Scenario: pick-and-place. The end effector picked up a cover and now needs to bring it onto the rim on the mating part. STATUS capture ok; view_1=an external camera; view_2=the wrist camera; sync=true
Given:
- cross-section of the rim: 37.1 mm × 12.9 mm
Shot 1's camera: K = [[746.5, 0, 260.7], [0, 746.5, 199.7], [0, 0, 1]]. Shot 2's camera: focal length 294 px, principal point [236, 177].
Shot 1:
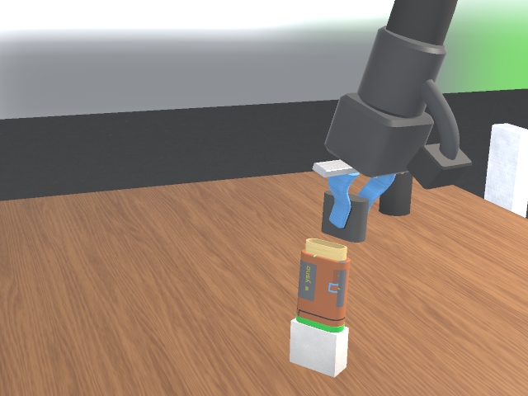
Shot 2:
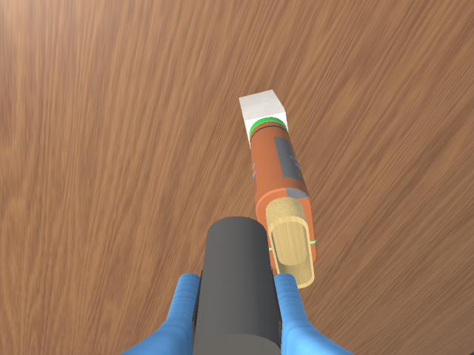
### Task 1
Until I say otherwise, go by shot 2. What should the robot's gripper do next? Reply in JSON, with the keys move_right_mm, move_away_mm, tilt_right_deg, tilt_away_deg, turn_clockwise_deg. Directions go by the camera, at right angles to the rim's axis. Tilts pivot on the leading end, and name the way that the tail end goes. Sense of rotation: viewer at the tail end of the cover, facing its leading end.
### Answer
{"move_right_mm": 19.0, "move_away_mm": 3.2, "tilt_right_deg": 0, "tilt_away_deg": 0, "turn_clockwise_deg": -13}

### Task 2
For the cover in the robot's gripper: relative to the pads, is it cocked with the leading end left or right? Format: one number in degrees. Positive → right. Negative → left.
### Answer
0

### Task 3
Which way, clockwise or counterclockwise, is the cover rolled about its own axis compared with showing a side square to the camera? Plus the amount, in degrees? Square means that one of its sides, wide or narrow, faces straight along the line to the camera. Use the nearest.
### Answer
0 degrees
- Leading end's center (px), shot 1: [342, 235]
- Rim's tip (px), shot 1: [326, 243]
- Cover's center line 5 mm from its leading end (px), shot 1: [343, 229]
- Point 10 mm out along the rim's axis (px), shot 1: [327, 232]
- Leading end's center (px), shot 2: [237, 264]
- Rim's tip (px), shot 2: [292, 256]
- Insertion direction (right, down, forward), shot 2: [0.00, -0.56, 0.83]
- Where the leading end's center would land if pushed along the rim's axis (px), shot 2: [237, 254]
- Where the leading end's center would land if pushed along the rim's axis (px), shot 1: [342, 240]
